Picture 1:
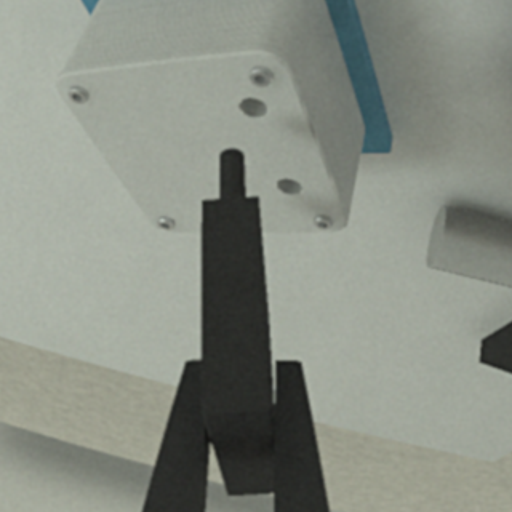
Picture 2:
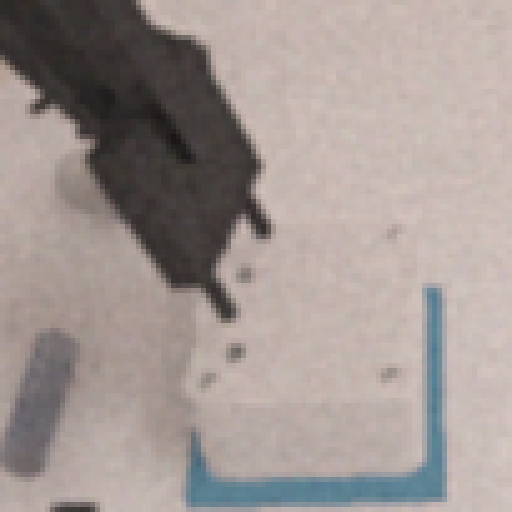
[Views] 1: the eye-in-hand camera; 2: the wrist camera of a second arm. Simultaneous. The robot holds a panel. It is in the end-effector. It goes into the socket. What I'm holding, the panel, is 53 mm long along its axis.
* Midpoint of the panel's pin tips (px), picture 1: x=236, y=198
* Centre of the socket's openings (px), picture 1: x=272, y=150
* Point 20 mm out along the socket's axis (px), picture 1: x=250, y=231
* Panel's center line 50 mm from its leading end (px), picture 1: x=245, y=441
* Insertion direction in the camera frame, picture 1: [0.19, -0.85, 0.49]
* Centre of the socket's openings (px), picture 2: x=238, y=312
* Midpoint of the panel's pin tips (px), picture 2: x=248, y=274
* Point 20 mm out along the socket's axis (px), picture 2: x=223, y=248
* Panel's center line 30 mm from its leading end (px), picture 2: x=189, y=177
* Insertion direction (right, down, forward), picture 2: [0.03, 0.67, 0.74]
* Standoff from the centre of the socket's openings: 12.5 mm
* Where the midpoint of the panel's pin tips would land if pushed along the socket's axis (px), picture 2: x=257, y=313
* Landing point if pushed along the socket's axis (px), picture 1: x=251, y=149

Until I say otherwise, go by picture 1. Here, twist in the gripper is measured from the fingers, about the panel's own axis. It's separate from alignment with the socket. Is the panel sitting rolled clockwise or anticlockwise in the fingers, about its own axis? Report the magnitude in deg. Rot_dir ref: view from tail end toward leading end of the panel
Anticlockwise, 1°

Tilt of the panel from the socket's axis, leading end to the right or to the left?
Left

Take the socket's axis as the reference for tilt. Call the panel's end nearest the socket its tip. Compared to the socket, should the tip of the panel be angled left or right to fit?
Right.

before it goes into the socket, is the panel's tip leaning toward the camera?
no

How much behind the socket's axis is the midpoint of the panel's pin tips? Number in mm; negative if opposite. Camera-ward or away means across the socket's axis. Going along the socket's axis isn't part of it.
1.6

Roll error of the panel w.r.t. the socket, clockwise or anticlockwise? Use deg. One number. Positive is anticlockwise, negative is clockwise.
-15

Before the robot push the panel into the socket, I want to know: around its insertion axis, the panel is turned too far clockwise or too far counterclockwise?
Too far clockwise

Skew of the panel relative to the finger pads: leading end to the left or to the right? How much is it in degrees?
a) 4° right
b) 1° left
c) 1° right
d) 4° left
d
